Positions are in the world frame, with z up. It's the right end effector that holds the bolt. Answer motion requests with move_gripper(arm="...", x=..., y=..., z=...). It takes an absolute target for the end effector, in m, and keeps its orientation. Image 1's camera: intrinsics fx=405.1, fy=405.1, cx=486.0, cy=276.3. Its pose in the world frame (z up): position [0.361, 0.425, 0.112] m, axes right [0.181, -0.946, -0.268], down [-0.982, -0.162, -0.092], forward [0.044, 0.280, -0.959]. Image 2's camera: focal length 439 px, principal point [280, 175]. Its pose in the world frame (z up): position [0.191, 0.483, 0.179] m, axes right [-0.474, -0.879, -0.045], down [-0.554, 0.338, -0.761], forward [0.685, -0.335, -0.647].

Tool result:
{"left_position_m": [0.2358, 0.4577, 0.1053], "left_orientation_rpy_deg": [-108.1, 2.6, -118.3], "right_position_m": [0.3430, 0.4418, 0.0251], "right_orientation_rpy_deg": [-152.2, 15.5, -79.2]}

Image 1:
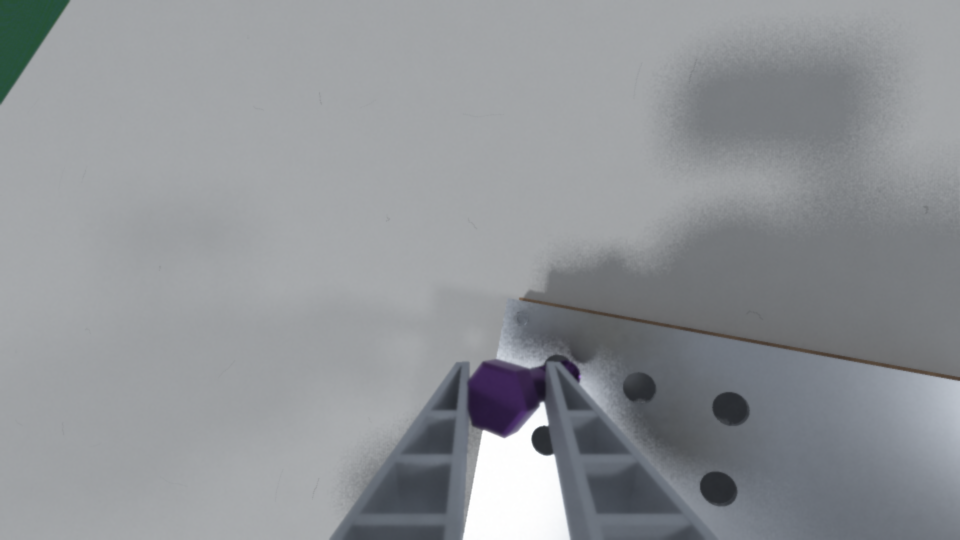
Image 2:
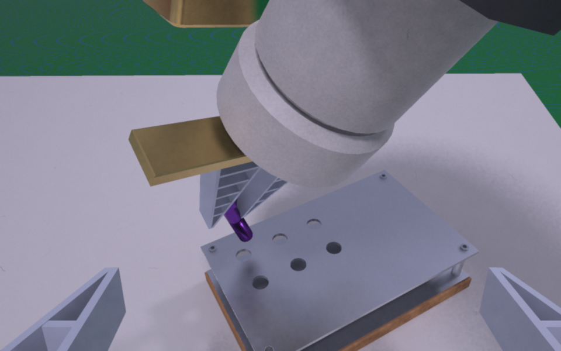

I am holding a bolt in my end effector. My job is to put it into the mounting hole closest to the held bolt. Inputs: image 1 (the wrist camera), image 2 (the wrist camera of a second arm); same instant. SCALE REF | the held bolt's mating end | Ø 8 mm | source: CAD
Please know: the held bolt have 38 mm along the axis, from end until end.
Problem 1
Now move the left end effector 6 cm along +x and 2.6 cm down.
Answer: move_gripper(arm="left", x=0.2958, y=0.4577, z=0.0793)
